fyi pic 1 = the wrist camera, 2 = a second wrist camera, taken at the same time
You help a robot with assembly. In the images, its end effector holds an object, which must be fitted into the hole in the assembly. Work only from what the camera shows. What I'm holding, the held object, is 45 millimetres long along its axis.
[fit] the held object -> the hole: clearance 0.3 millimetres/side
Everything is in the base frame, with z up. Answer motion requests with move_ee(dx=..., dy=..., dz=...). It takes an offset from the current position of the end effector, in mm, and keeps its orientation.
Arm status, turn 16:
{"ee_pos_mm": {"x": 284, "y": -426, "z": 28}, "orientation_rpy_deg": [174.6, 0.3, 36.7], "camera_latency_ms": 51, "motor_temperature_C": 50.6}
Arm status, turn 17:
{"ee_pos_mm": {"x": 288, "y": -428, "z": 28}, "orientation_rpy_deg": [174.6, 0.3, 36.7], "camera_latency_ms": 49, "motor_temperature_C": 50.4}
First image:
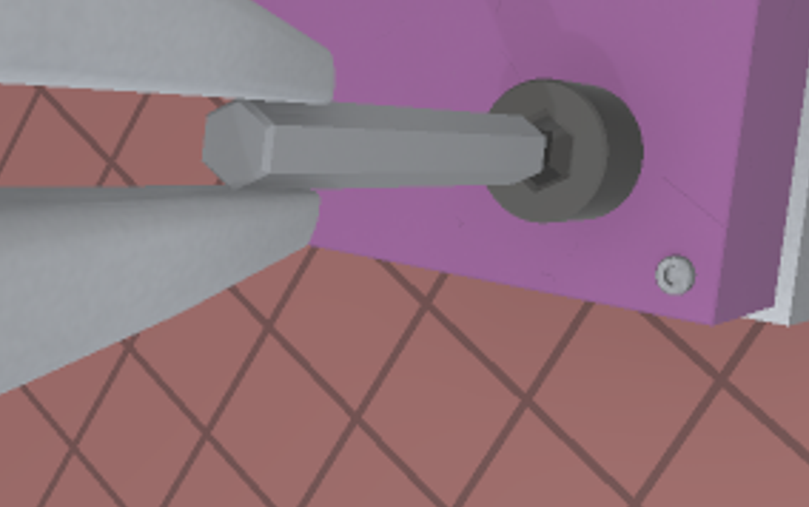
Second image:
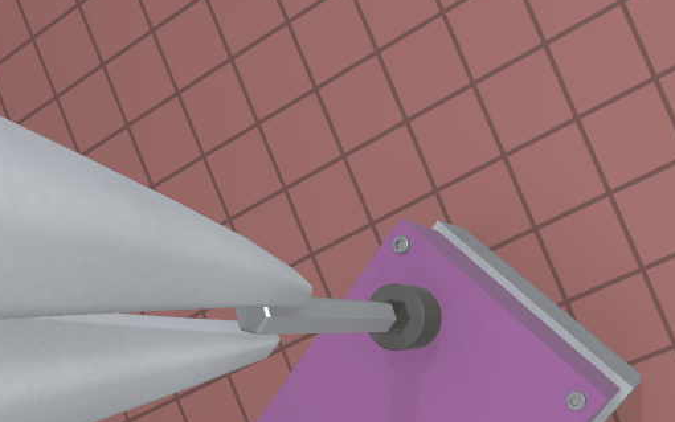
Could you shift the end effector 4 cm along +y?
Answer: move_ee(dx=0, dy=40, dz=0)
